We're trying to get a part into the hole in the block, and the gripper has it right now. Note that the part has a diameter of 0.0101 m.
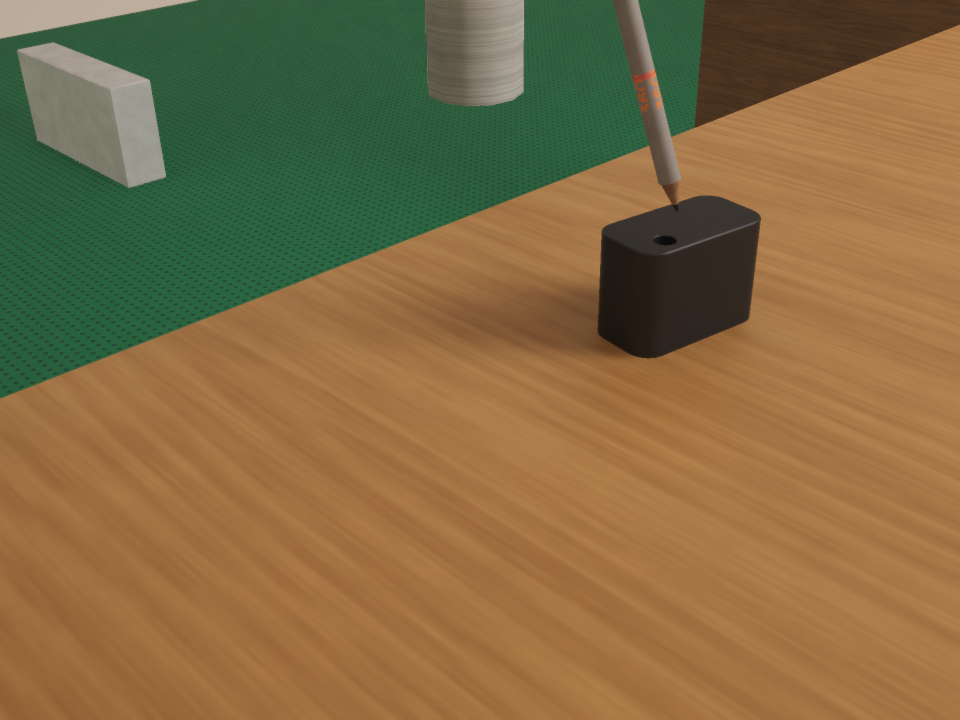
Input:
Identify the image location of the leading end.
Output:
(677, 211)
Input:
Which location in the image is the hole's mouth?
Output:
(665, 240)
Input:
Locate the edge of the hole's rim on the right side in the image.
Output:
(676, 240)
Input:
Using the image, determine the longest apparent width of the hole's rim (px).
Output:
24 px
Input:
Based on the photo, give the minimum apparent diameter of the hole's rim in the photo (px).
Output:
10 px
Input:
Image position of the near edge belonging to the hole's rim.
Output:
(664, 244)
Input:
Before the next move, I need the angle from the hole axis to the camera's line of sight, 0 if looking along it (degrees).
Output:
66°
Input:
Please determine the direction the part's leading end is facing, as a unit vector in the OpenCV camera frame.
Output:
[0.30, 0.87, 0.40]
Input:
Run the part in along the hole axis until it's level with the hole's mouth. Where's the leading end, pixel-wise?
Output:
(675, 237)
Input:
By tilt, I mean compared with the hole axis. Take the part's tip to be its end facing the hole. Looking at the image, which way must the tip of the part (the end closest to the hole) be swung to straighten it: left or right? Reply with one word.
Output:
left
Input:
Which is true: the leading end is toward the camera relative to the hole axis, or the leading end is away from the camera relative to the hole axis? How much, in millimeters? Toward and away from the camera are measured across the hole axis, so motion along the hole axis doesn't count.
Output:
Away, 3.3 mm
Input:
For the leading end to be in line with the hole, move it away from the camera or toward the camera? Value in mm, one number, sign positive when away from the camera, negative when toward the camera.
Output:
-3.3
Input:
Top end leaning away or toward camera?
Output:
away
